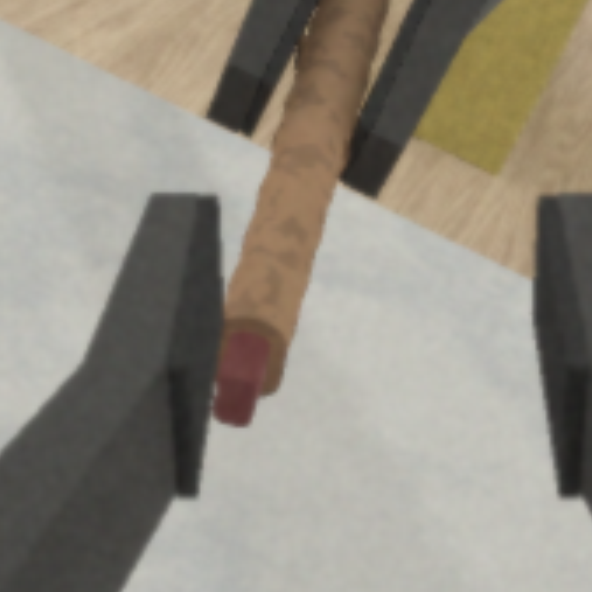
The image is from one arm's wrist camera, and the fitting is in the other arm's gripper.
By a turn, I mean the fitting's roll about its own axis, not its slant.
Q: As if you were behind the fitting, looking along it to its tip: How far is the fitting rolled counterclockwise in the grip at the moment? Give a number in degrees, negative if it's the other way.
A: -10.2
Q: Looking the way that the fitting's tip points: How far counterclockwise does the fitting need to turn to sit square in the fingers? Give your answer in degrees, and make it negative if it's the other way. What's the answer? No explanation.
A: 10.2
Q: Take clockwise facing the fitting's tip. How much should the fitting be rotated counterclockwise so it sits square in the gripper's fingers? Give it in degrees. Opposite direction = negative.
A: -10.2
